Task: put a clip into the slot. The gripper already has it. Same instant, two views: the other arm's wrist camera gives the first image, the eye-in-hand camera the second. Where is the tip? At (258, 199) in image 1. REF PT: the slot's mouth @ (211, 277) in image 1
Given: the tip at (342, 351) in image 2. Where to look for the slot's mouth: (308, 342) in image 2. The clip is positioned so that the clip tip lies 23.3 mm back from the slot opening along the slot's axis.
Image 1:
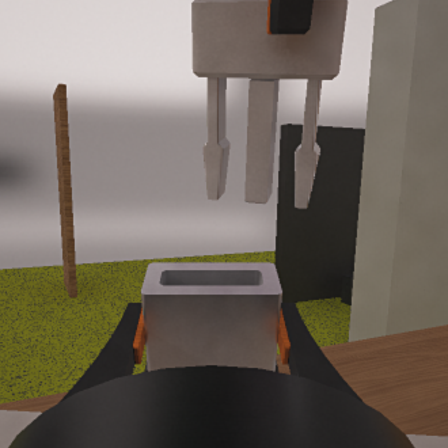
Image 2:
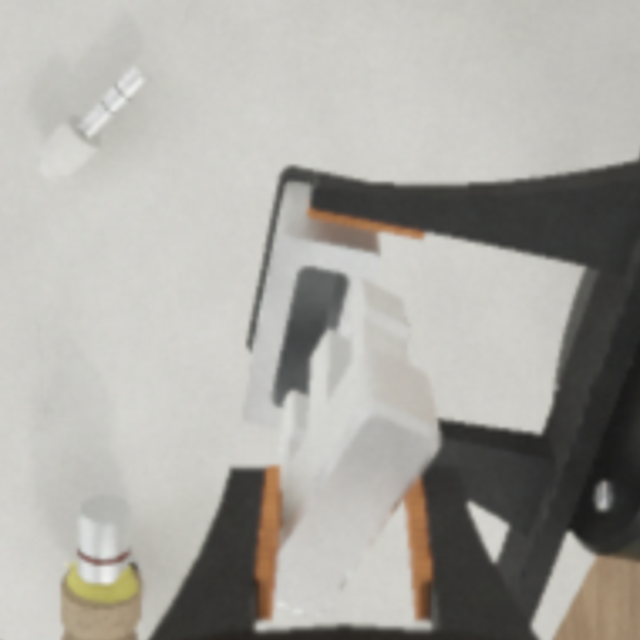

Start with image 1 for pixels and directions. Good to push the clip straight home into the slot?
Not yet. Roll the clip 16.0° counterclockwise, as seen from its back end. Move the clip 11 mm left and 3 mm away from the camera. Then slide it straight in.
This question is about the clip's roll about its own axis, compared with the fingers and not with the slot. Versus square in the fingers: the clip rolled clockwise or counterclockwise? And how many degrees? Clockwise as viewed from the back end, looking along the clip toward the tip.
Clockwise, 28.3°
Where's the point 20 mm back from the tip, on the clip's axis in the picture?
(263, 111)
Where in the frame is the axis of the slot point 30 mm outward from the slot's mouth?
(211, 167)
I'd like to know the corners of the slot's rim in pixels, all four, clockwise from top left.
(162, 269), (260, 269), (264, 285), (158, 285)
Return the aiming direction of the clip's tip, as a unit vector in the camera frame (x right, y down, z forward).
[0.00, 0.89, 0.46]
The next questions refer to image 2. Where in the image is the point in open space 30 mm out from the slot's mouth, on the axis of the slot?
(303, 435)
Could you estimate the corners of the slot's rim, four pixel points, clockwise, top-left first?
(299, 263), (351, 274), (318, 415), (268, 405)
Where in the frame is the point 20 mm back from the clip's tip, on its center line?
(342, 422)
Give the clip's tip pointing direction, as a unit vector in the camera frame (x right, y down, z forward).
[-0.01, -0.46, 0.89]
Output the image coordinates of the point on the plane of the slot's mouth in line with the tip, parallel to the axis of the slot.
(342, 287)
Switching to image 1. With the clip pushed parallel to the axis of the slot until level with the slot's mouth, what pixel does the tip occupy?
(254, 283)
